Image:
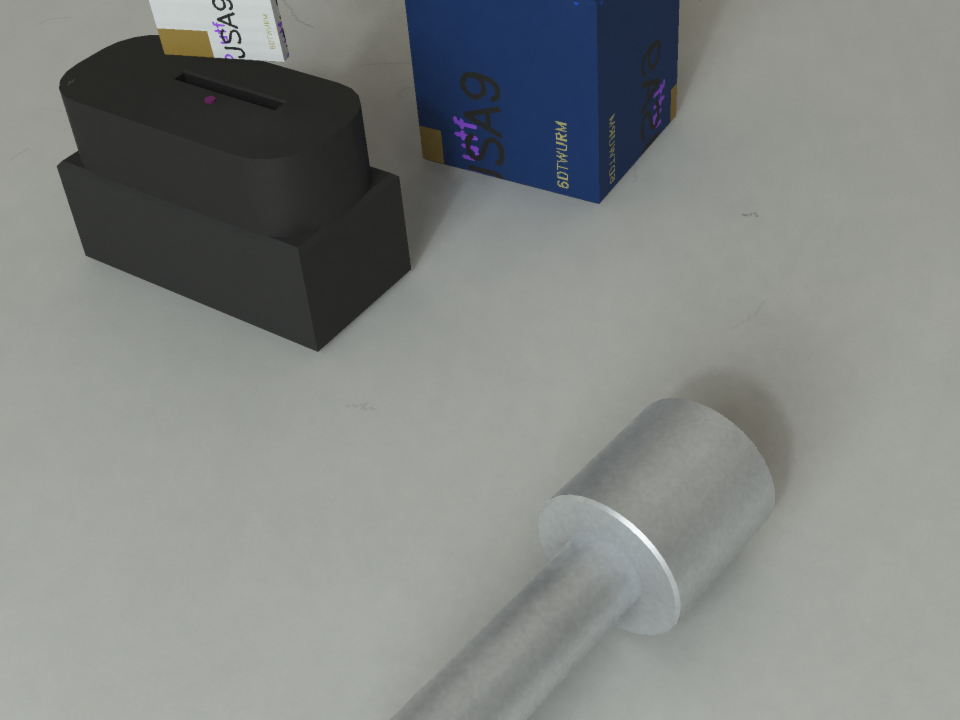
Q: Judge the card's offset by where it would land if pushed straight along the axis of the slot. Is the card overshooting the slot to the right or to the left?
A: right

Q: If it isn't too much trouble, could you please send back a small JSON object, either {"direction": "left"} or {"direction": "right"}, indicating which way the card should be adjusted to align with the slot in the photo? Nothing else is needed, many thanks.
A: {"direction": "left"}

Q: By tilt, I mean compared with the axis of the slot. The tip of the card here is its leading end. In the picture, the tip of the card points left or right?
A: right

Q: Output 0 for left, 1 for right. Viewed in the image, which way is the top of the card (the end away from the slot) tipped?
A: 0

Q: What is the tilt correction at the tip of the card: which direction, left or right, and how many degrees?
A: Left, 2°

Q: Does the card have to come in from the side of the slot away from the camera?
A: Yes

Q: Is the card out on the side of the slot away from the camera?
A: Yes

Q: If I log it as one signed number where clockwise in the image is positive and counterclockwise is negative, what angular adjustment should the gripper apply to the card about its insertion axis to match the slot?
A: 16°

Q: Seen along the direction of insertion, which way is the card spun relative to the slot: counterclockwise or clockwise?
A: It's spun counterclockwise.
